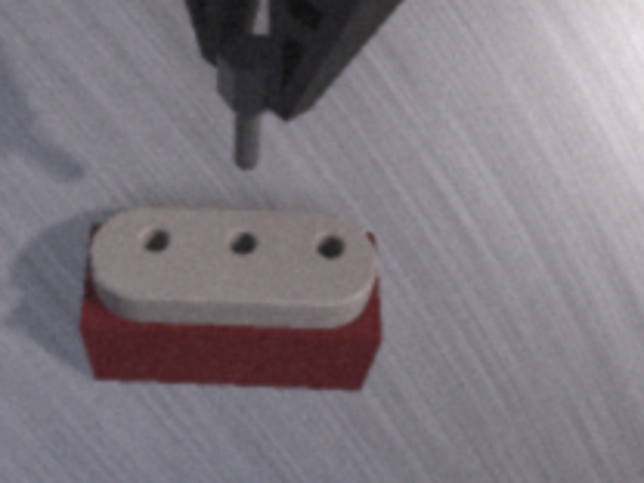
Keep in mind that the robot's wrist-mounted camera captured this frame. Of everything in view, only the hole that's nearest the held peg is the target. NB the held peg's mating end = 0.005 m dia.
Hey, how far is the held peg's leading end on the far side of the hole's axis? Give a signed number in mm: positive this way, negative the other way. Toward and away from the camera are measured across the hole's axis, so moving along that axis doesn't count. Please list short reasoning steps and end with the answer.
Tip at (246, 162), hole at (242, 241)
Gap along the axis ≈ 27.8 mm
Pushed straight in, it lands at (242, 241)
Its miss has a component of 0.3 px to the near side
Scale that way ≈ 3.77 px/mm
Offset = 0.3 / 3.77 = 0.1 mm
=> -0.1
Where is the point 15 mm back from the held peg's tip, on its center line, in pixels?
(248, 109)
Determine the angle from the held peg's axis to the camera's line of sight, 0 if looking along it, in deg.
39
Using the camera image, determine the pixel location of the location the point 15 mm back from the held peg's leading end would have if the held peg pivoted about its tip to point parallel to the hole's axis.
(248, 109)
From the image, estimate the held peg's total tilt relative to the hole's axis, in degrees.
0
